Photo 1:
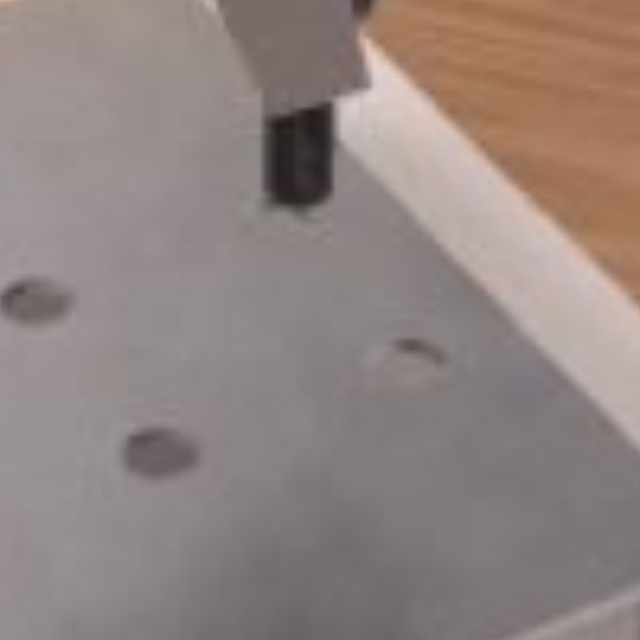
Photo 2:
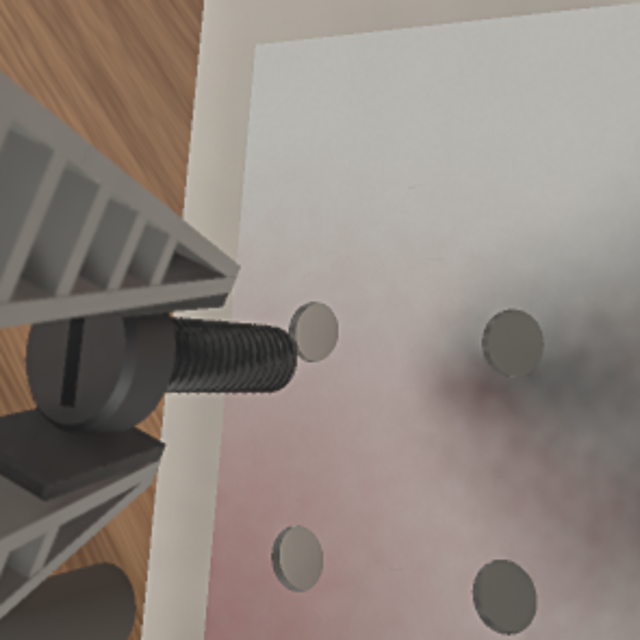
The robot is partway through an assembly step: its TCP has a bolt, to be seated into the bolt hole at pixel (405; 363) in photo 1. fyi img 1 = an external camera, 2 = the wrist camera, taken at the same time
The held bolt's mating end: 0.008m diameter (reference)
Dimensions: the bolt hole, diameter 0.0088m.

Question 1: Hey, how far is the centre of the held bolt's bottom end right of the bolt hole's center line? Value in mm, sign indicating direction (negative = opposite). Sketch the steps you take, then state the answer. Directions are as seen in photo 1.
Tip at (297, 190), bolt hole at (405, 363)
Gap along the axis ≈ 26.4 mm
Pushed straight in, it lands at (299, 377)
Its miss has a component of 105.6 px left
Scale that way ≈ 8.81 px/mm
Offset = 105.6 / 8.81 = 12.0 mm
So: -12.0
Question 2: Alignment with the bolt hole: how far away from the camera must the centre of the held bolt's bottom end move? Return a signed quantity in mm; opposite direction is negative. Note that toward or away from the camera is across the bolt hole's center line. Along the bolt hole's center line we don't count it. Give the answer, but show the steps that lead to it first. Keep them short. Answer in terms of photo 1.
Photo 1: tip at (297, 190), bolt hole at (405, 363)
Photo 2: tip at (272, 359), bolt hole at (313, 331)
Let g be the gap along the axis, d the offset away from photo 1's camera, and s the offset to the right in photo 1
s ≈ -12.0 mm
In photo 1 it looks 18.9 mm out along the axis: 0.77 g + 0.63 d + 0.01 s = 18.9
In photo 2 it looks 3.6 mm across the axis (down is positive): 0.88 d - 0.47 s = 3.6
Solving: g = 26.6 mm, d = -2.3 mm
So: 2.3
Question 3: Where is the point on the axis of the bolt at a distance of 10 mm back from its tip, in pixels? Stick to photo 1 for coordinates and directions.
(299, 114)
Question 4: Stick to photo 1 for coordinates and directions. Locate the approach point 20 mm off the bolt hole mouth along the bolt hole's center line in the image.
(406, 223)
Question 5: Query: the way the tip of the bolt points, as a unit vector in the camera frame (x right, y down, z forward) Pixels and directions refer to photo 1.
[-0.09, 0.81, 0.58]
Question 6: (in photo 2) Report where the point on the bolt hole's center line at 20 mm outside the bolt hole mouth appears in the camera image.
(230, 324)
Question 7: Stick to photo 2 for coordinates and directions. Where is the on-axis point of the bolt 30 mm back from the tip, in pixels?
(82, 350)
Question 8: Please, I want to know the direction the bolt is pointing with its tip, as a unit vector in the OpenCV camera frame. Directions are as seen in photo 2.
[0.54, 0.21, 0.81]
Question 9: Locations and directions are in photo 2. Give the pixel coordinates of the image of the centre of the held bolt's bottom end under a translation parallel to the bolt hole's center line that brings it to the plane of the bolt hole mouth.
(380, 363)
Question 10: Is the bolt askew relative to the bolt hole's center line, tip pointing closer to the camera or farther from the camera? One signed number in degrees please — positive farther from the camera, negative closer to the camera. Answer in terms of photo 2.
-3
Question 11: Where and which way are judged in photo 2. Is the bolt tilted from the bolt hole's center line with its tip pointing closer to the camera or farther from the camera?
Closer
